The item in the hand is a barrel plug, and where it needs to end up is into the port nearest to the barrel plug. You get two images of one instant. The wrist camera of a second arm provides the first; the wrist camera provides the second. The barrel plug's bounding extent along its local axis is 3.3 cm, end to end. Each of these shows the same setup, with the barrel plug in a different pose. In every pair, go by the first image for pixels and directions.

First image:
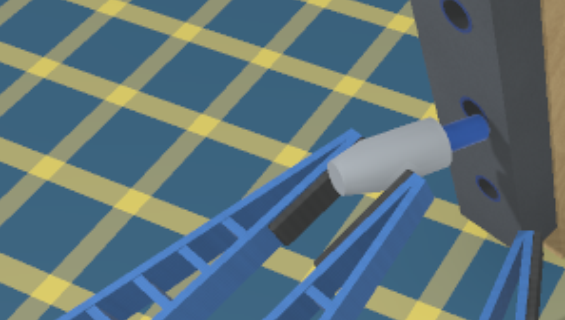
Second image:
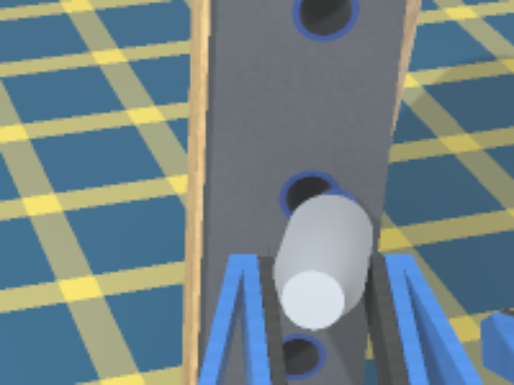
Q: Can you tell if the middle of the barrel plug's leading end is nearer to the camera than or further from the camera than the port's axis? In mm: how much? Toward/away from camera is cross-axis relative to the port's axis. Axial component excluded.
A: 1.1 mm nearer

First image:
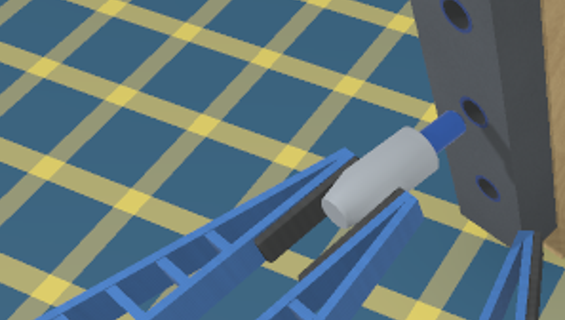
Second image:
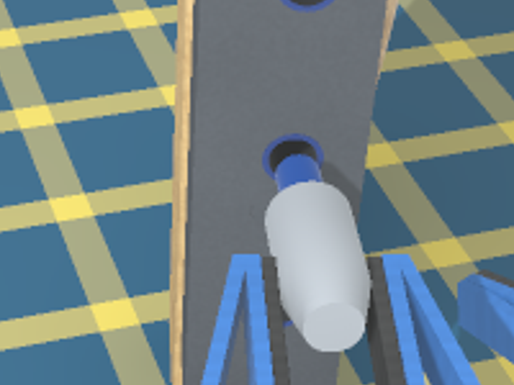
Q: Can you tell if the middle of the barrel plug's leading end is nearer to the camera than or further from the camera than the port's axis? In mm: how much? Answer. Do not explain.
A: 1.1 mm nearer

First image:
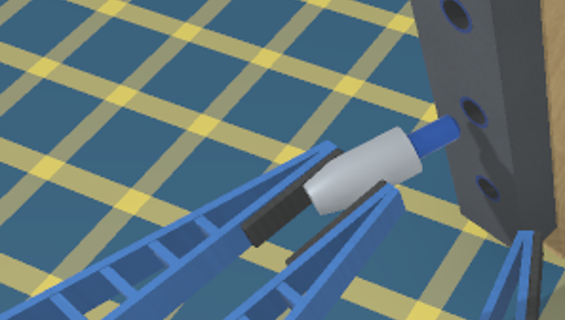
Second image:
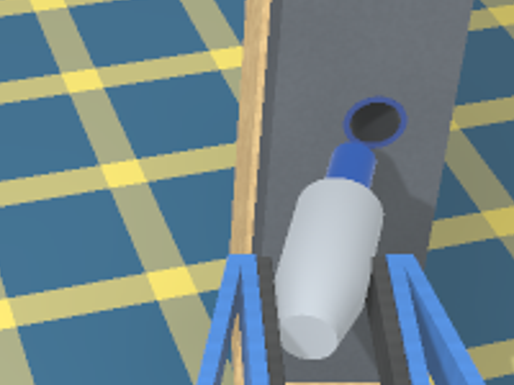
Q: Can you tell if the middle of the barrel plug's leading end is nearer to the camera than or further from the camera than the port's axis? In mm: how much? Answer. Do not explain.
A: 3.8 mm further

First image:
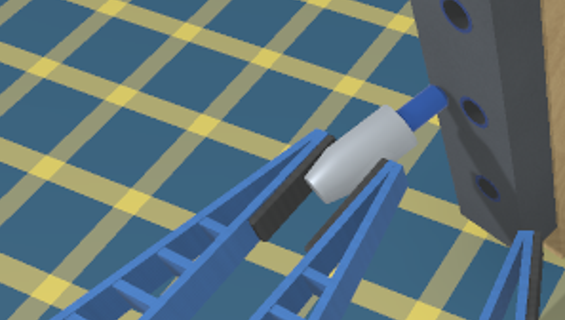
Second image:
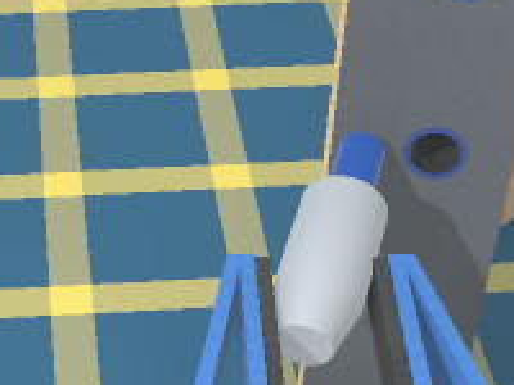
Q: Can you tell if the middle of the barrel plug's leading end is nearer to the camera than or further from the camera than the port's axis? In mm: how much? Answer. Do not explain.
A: 5.0 mm further

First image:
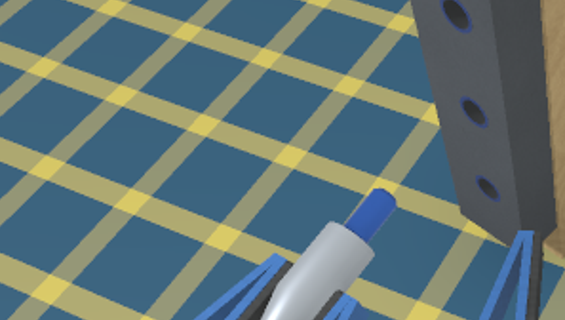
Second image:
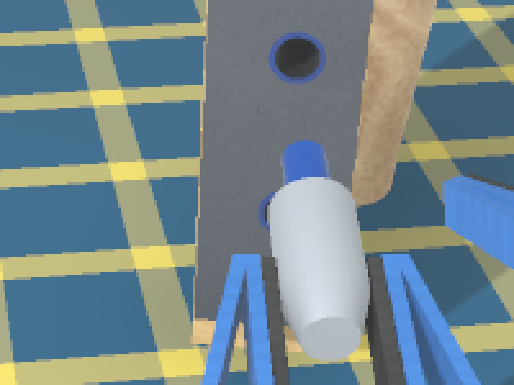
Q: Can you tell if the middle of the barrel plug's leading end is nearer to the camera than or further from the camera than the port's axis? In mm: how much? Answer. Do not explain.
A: 0.5 mm nearer

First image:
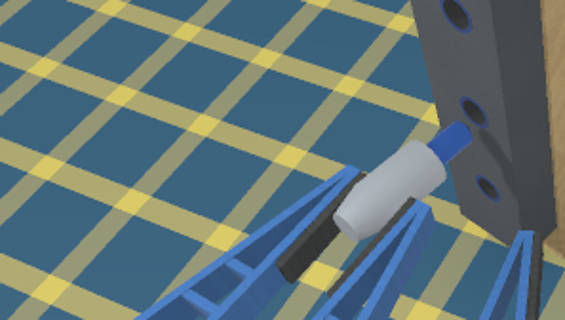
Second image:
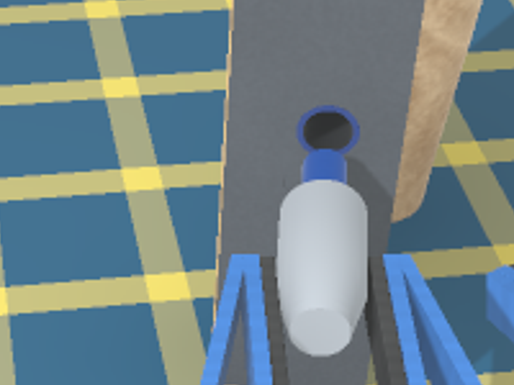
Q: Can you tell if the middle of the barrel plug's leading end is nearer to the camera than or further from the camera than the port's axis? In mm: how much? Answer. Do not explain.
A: 2.2 mm further
